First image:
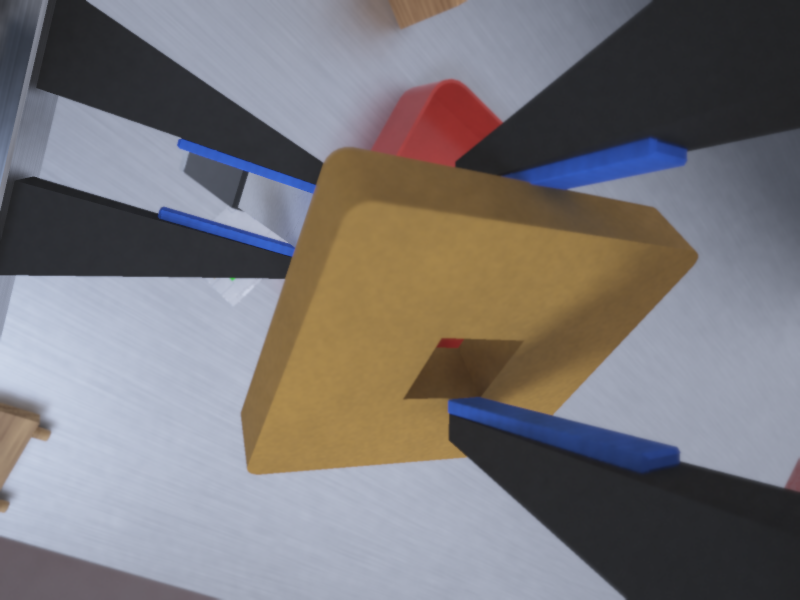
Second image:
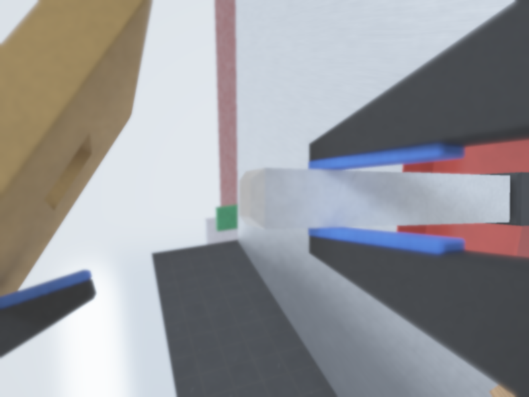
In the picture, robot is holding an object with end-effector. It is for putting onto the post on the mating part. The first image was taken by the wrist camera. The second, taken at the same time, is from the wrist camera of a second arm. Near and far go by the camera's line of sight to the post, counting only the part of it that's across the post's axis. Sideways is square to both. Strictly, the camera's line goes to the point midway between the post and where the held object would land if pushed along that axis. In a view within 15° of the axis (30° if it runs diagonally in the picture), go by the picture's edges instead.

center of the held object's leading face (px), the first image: (440,318)
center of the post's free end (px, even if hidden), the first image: (357,243)
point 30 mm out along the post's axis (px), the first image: (457,296)
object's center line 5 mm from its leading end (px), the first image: (453,349)
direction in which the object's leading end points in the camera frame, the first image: [-0.28, -0.72, 0.64]
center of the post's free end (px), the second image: (244,198)
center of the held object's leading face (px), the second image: (70,173)
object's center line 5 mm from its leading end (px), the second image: (38,156)
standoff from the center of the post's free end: 28 mm
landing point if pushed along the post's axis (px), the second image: (243,177)
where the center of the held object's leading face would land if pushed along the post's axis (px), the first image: (353,265)

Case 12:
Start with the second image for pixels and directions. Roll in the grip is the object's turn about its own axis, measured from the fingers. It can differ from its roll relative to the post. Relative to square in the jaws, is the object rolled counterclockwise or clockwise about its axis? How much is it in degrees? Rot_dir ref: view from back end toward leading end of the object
clockwise, 3°

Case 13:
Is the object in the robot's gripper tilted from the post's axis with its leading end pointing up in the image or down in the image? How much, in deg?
down, 29°

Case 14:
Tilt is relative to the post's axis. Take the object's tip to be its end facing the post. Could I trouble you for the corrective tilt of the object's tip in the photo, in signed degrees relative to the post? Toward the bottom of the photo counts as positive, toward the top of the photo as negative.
-29°

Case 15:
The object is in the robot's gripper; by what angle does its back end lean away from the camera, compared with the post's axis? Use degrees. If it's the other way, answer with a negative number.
4

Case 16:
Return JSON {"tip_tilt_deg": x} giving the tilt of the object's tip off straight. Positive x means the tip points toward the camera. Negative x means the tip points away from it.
{"tip_tilt_deg": 4}

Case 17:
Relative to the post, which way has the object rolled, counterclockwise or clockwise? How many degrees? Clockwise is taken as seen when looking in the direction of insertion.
counterclockwise, 11°

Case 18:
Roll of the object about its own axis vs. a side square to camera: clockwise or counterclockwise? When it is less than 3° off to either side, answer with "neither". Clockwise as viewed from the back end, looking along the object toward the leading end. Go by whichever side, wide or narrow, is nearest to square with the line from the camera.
counterclockwise
